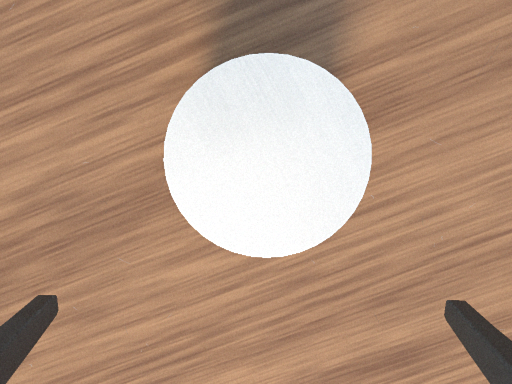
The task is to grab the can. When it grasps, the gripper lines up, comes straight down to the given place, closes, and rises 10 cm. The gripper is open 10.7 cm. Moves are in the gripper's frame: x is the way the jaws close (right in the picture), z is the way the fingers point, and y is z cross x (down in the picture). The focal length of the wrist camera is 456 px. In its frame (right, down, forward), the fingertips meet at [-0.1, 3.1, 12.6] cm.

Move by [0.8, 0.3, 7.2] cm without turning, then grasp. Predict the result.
It slips out as the fingers close.

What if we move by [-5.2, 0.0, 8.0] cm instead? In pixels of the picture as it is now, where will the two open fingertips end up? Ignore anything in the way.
[15, 210] and [256, 213]

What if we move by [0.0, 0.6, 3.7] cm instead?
[103, 266] and [402, 270]

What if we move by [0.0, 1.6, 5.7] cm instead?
[120, 266] and [383, 270]
